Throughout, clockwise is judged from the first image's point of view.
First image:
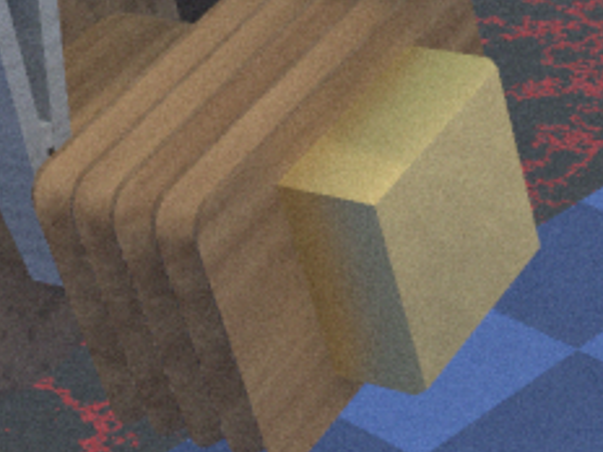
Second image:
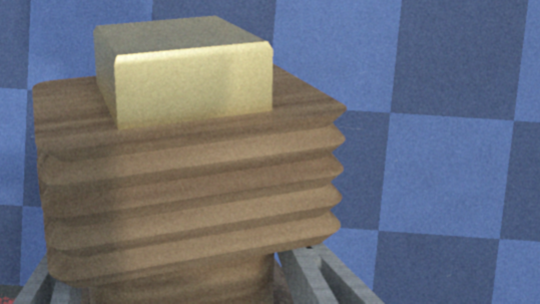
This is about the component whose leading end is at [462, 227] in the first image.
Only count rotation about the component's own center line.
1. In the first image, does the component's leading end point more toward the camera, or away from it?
toward
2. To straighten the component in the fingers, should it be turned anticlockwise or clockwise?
clockwise
